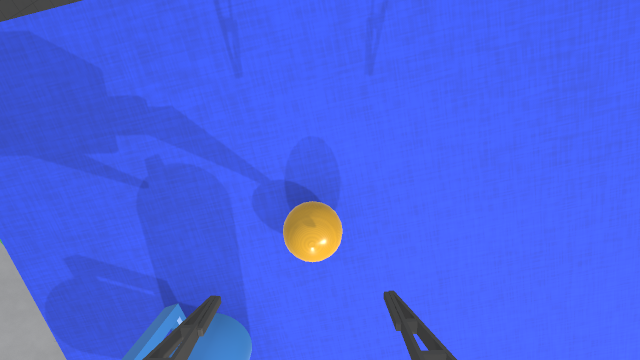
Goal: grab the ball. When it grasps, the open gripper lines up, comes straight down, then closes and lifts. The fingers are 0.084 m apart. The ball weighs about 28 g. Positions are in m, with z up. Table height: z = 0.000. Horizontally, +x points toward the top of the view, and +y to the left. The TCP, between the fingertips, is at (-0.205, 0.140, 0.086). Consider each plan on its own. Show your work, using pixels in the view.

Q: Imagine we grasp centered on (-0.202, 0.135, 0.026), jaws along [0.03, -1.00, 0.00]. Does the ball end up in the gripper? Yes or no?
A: Open fingertips: (257, 241) and (368, 237)
Their height above the table: 0.026 m
Way in: clear.
The fingers overlap it by 0.018 m from their tips.
Width at the pads: 0.042 m
Once gripped, the pads press on it about 15° from head-on.
Weight: about 28 g
Center of mass: (312, 231), 0.005 m horizontally from the middle of where it's gripped
The pads can hold that.
Answer: Yes

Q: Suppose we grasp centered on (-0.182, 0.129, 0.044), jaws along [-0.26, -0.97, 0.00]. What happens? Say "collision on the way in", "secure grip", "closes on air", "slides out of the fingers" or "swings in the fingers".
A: Open fingertips: (259, 209) and (381, 239)
Their height above the table: 0.044 m
Way in: clear.
Between the pads: nothing. They close 0.004 m short of it.
Answer: closes on air

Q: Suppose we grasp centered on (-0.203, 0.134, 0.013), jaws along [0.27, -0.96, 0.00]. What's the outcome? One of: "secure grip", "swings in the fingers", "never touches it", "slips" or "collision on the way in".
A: Open fingertips: (264, 246) and (365, 219)
Their height above the table: 0.013 m
Way in: clear.
The fingers overlap it by 0.031 m from their tips.
Width at the pads: 0.043 m
Once gripped, the pads press on it about 10° from head-on.
Weight: about 28 g
Center of mass: (312, 231), 0.006 m horizontally from the middle of where it's gripped
The pads can hold that.
Answer: secure grip
